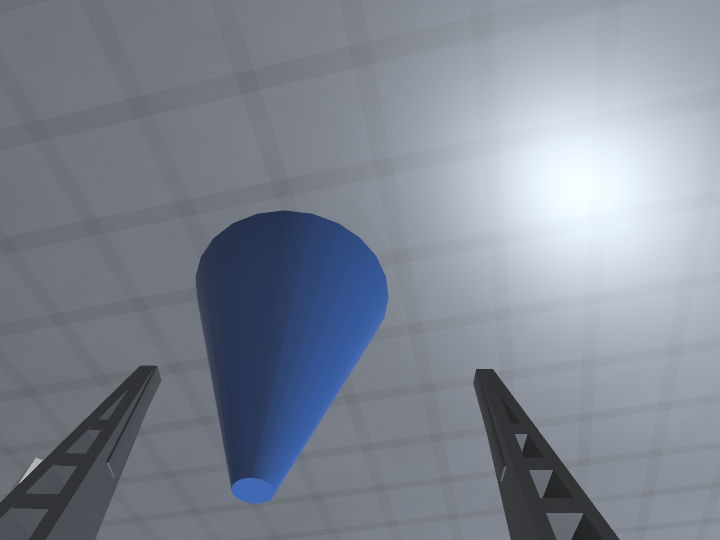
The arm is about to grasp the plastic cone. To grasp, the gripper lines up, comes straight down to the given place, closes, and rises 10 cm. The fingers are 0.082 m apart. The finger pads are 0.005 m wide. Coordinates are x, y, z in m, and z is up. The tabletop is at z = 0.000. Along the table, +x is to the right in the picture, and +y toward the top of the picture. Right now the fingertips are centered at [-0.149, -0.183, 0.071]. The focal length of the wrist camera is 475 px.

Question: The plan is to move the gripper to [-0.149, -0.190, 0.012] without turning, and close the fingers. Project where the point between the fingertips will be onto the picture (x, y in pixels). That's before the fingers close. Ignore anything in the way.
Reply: [331, 273]

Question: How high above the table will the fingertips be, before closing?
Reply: 0.012 m

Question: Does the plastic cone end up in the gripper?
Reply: No
